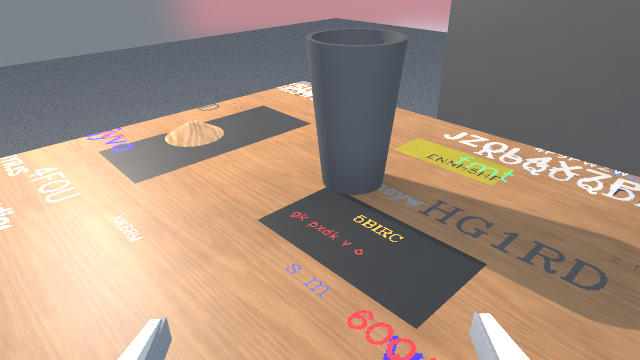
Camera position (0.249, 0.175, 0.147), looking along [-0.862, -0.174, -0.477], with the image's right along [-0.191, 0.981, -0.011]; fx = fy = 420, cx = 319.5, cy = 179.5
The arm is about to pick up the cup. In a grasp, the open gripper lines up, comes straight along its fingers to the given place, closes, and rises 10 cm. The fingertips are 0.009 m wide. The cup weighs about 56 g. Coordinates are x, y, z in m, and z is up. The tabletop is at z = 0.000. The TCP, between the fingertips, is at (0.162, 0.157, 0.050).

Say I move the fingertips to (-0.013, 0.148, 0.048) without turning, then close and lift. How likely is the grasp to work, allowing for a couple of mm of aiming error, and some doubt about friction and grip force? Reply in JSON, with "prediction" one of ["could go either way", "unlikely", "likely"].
{"prediction": "could go either way"}
